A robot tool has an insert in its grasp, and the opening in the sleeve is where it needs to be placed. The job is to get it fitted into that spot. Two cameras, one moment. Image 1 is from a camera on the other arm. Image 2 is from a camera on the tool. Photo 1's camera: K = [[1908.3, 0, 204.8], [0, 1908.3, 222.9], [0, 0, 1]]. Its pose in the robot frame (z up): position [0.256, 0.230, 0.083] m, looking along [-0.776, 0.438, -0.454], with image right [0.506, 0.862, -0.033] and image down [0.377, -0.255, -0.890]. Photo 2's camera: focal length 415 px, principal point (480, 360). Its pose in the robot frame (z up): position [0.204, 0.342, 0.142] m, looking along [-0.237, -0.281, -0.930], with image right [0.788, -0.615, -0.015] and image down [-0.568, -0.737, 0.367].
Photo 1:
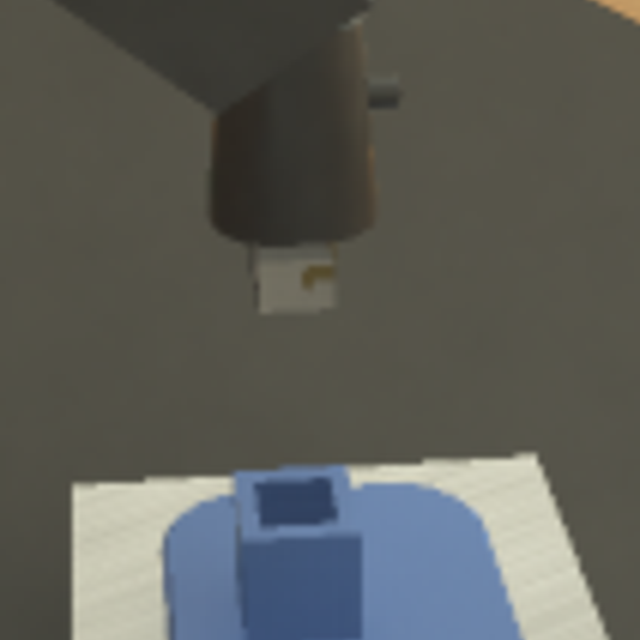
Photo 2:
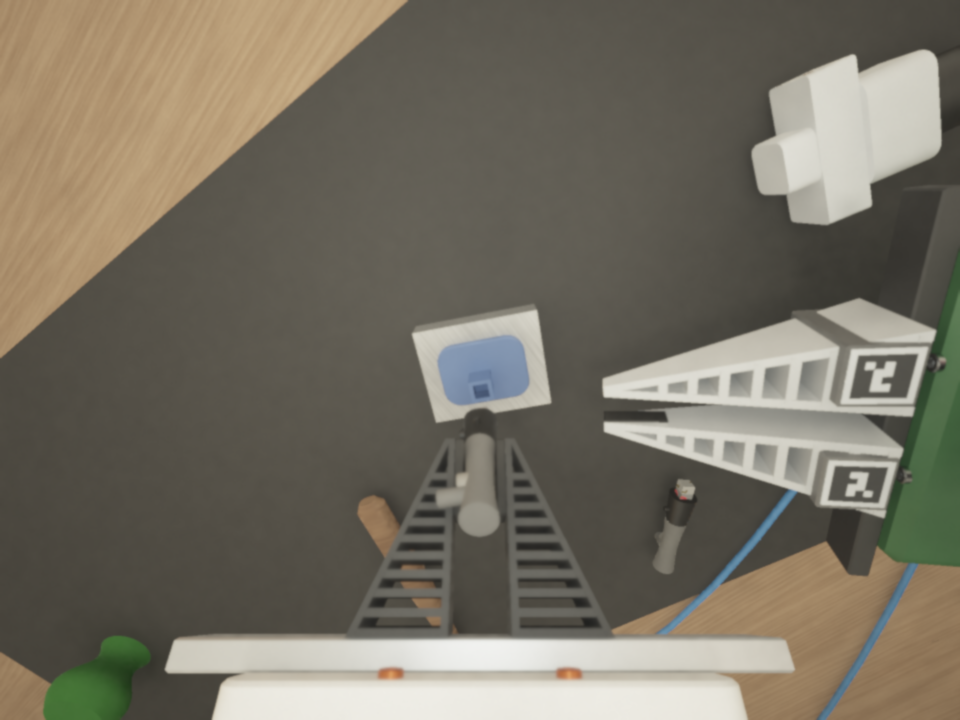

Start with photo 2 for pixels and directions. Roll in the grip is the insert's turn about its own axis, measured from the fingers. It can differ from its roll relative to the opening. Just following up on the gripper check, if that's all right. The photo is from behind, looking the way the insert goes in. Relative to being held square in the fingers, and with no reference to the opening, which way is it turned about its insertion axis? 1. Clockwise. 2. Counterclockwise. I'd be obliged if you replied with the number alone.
2
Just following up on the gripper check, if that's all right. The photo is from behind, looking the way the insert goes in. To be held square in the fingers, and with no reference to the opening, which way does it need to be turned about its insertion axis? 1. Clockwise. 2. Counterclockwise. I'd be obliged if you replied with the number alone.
1
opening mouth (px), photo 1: (295, 502)
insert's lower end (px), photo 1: (293, 292)
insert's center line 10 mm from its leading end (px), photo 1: (291, 158)
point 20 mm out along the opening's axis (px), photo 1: (292, 254)
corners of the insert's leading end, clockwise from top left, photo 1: (252, 276), (326, 272), (336, 309), (258, 314)
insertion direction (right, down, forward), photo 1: [0.03, 0.89, 0.45]
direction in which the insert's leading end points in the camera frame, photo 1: [0.03, 0.89, 0.46]
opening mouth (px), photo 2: (481, 391)
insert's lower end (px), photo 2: (480, 413)
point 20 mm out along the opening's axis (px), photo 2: (480, 418)
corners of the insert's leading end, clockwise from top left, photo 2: (471, 408), (486, 405), (489, 419), (474, 421)
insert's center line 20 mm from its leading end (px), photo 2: (480, 447)
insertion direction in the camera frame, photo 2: [0.01, -0.37, 0.93]
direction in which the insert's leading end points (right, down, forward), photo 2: [0.01, -0.37, 0.93]
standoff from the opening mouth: 17 mm
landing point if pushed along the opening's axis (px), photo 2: (481, 391)
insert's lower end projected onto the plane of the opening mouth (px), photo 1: (296, 502)
